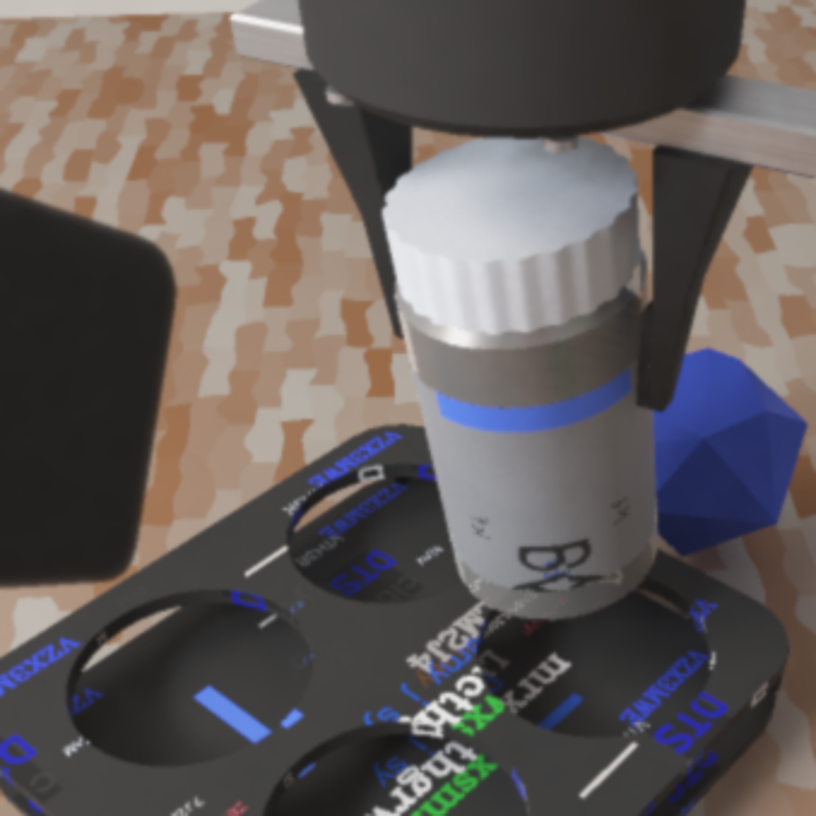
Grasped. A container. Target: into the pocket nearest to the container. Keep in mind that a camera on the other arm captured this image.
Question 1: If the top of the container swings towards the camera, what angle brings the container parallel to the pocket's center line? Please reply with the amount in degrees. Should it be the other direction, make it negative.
-2
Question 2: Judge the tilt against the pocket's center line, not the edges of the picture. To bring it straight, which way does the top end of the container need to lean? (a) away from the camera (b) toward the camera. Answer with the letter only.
a
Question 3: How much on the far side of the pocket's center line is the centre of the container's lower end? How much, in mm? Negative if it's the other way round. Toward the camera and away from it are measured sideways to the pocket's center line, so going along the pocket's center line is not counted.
14.8
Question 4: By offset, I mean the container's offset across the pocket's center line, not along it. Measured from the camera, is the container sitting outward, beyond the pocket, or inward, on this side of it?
Outward
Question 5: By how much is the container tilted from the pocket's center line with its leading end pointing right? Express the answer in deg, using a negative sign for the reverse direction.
6
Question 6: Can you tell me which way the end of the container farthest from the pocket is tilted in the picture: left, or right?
Left
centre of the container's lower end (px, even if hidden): (557, 552)
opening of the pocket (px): (594, 647)
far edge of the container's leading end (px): (559, 492)
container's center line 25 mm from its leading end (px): (544, 459)
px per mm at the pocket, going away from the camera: 3.3
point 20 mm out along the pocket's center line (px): (598, 577)
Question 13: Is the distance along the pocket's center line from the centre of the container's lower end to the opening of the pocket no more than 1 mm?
no
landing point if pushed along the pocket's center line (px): (556, 599)
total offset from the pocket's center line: 17.2 mm
